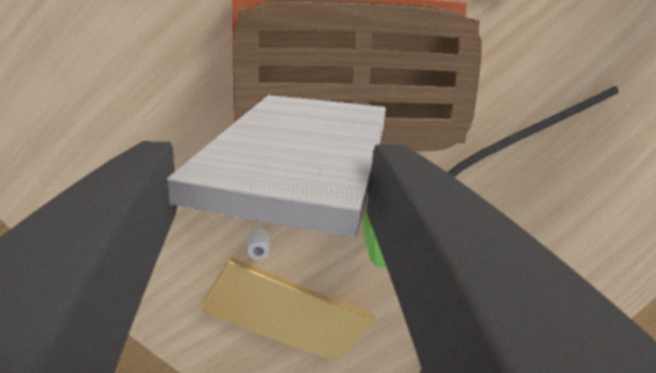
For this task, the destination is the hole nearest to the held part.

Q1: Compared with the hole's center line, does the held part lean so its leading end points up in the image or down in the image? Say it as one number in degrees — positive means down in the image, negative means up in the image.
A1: -1

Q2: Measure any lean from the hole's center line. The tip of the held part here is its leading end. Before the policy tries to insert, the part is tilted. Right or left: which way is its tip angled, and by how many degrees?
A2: Right, 17 degrees

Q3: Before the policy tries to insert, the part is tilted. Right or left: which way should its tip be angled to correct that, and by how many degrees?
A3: Left, 17 degrees

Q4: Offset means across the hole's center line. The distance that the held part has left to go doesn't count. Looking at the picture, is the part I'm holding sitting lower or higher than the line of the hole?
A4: lower

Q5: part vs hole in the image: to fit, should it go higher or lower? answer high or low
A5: high
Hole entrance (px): (306, 75)
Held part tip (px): (325, 109)
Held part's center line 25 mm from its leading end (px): (308, 134)
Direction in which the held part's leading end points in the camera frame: [0.31, -0.35, 0.88]

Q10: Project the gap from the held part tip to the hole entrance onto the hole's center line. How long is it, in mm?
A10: Unclear from nearly end-on: roughly 31 to 52 mm. A look from the side would help.
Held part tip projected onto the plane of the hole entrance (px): (313, 78)
